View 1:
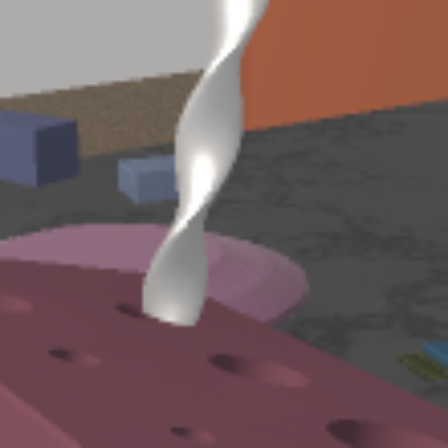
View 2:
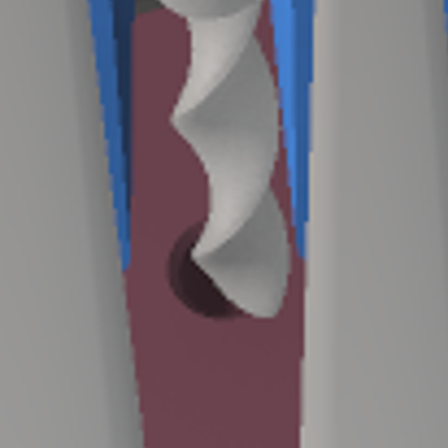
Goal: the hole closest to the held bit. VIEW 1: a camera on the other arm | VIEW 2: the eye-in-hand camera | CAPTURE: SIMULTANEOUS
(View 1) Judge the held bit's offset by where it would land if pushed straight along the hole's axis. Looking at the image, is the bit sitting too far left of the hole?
No

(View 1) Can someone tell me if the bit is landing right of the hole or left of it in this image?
It's landing right of it.

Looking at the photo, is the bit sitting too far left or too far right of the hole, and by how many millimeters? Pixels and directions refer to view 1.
Too far right, 2.5 mm

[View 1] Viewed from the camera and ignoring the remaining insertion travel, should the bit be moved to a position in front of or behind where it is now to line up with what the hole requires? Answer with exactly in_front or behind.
behind

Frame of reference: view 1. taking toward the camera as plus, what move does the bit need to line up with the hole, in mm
-1.9 mm
